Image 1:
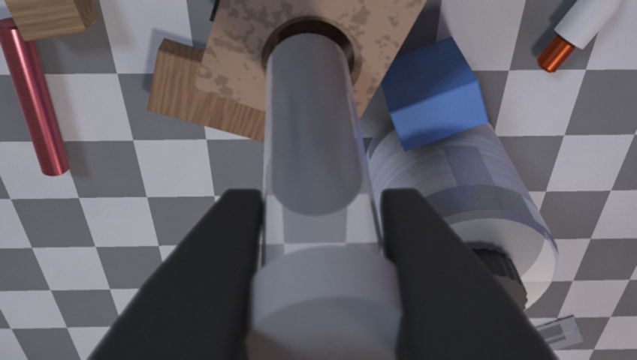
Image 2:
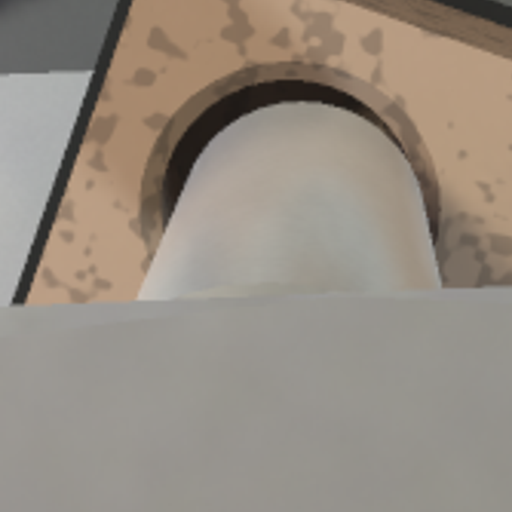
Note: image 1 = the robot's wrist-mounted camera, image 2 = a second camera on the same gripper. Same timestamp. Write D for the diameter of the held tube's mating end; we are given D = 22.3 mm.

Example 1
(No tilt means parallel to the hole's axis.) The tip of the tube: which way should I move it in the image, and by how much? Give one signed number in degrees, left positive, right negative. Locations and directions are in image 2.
3°
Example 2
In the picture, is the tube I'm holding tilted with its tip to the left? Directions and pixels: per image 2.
No
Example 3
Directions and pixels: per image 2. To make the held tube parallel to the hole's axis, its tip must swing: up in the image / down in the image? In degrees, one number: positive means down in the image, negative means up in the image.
0
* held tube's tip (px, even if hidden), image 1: (307, 69)
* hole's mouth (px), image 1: (311, 63)
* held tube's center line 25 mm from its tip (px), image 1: (311, 121)
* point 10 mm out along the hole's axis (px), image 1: (311, 82)
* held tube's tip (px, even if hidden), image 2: (301, 218)
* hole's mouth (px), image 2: (288, 209)
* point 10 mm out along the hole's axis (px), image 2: (292, 233)
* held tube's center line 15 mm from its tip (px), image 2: (297, 256)
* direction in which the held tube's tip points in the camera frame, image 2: [0.17, -0.17, 0.97]
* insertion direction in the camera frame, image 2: [0.11, -0.17, 0.98]
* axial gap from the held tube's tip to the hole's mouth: 3.5 mm
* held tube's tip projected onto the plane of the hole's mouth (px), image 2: (300, 210)
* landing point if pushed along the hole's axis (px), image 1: (307, 63)
